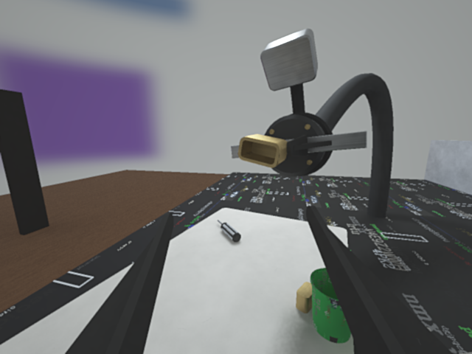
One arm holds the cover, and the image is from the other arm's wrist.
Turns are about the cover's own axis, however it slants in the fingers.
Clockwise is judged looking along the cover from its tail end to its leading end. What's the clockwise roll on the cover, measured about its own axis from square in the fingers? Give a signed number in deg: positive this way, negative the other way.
-18

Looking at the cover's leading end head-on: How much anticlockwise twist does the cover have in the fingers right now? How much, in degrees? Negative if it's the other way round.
-18

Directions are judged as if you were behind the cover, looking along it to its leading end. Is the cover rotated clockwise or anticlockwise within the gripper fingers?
anticlockwise
